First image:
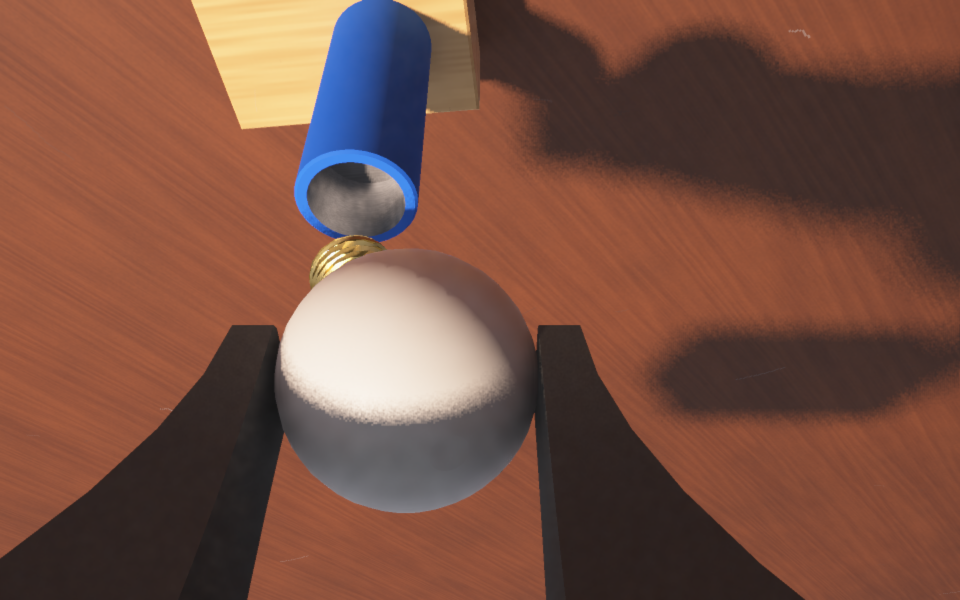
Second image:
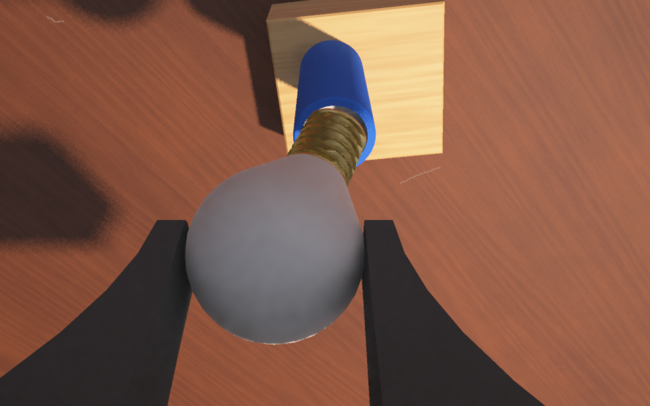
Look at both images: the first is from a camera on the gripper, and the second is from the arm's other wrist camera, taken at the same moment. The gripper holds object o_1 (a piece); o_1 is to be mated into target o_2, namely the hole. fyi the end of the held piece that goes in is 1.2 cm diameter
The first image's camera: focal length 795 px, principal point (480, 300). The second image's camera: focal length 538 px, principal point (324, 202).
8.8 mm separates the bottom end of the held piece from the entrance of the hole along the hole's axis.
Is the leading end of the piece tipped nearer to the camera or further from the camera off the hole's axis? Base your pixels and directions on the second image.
Nearer
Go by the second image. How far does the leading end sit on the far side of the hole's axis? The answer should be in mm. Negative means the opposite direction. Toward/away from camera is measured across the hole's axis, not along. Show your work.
The second image: leading end at (336, 131), hole at (334, 137)
The first image: leading end at (352, 274), hole at (356, 201)
Let g be the gap along the axis, d the offset away from the second image's camera, and s the offset to the right in the second image
s ≈ 0.5 mm
In the second image it looks -1.0 mm out along the axis: 0.42 g + 0.91 d - 0.01 s = -1.0
In the first image it looks 9.7 mm out along the axis: 0.66 g - 0.71 d + 0.22 s = 9.7
Solving: g = 8.9 mm, d = -5.2 mm
So: -5.2
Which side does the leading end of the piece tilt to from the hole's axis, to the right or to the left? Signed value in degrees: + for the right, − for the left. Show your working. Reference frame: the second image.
Leading end at (336, 131)
30 mm back along its center line: (270, 264)
If it were straight, that would be at (342, 223)
The difference has a component of 77.3 px to the left
At about 6.92 px/mm, that's 77.3 / 6.92 = 11.2 mm
Its tail end leans asin(11.2 / 30) = 22° that way, so its leading end points to the right
So: 22
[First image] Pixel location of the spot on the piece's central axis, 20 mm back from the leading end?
(389, 343)
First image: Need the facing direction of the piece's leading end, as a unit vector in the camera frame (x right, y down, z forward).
[-0.35, -0.42, 0.84]
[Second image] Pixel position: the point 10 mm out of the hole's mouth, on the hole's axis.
(335, 159)
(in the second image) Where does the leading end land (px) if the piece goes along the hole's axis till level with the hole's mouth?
(335, 112)
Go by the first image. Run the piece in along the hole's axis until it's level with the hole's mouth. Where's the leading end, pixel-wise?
(359, 229)
